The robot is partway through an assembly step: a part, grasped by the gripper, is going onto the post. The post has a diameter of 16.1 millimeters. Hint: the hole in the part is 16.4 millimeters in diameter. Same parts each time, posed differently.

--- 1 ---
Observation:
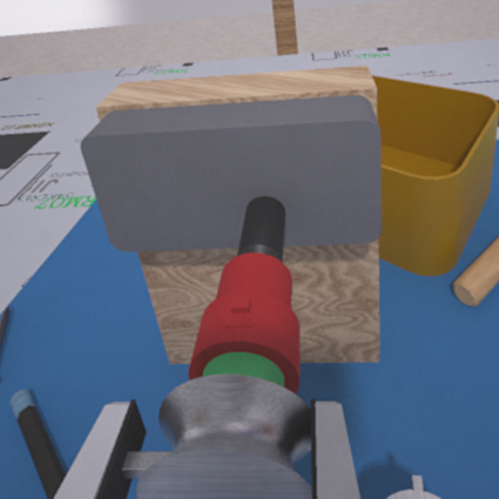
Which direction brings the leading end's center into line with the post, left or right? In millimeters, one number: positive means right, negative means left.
0.1

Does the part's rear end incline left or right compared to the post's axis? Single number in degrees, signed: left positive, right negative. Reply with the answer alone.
0
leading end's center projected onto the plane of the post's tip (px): (258, 267)

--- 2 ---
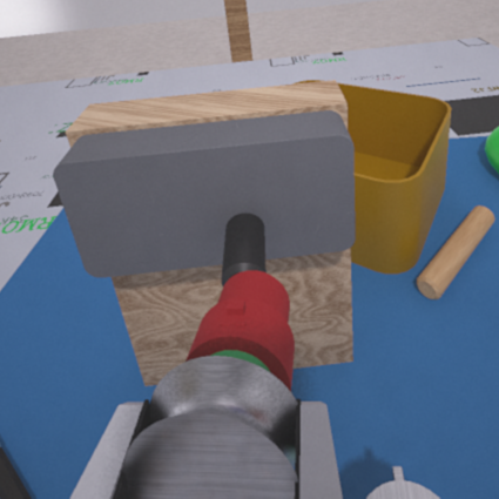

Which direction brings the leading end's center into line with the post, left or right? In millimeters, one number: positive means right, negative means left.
-4.0

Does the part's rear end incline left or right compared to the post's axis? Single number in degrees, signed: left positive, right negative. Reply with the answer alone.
10
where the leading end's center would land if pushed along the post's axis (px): (255, 284)

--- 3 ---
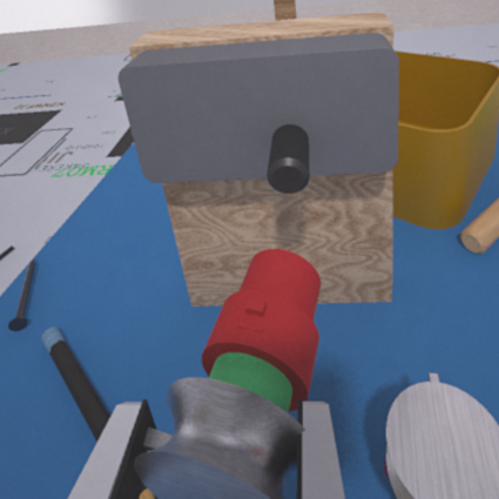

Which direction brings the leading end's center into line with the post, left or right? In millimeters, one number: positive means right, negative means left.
-0.9

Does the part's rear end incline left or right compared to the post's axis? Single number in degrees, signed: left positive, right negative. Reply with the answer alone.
13
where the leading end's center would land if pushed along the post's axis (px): (288, 215)

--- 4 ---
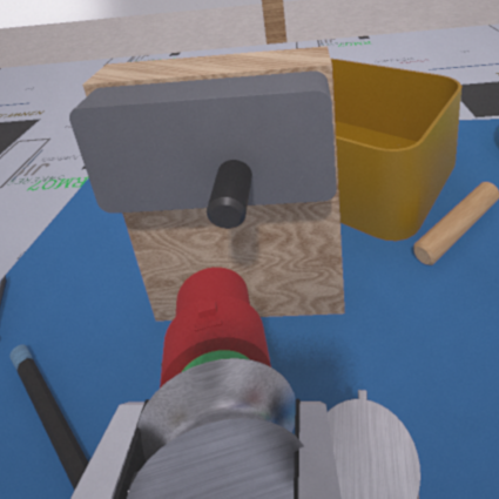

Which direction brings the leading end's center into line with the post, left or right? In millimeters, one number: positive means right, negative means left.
-1.7

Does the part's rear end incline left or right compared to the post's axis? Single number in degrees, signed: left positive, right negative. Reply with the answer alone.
-10
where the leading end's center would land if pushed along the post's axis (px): (227, 228)

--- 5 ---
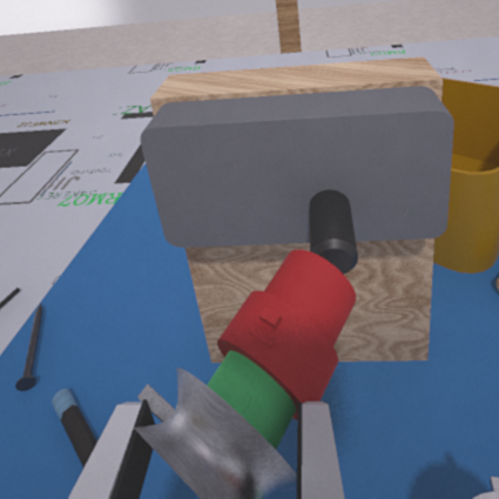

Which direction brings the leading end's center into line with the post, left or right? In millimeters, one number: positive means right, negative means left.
4.4

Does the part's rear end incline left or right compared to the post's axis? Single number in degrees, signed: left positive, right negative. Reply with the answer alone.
32
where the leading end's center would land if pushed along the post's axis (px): (320, 251)
